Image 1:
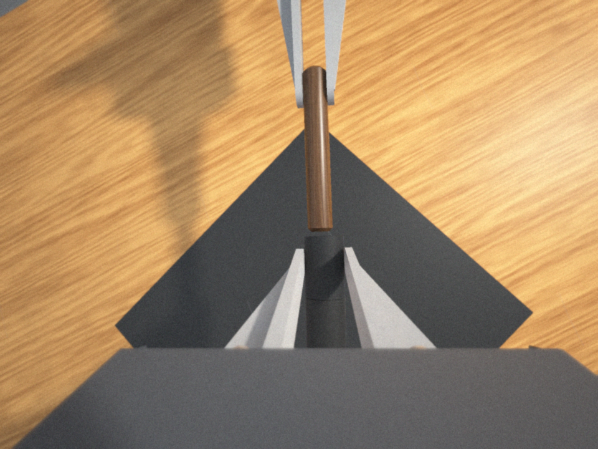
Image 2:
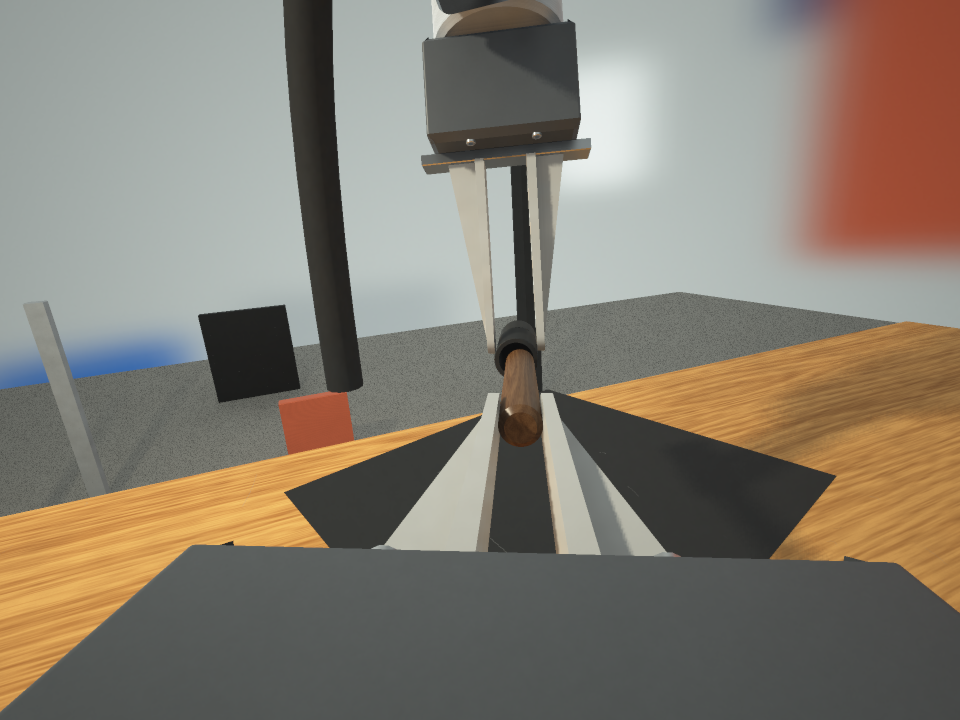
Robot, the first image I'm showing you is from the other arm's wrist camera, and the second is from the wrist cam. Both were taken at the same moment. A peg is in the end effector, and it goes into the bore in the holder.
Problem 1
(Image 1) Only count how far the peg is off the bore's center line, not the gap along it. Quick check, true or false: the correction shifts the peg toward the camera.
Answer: True
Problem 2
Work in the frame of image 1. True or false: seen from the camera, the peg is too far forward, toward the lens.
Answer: False
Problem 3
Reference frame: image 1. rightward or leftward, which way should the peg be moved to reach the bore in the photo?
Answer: rightward
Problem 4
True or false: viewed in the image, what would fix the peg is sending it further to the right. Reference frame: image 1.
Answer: True
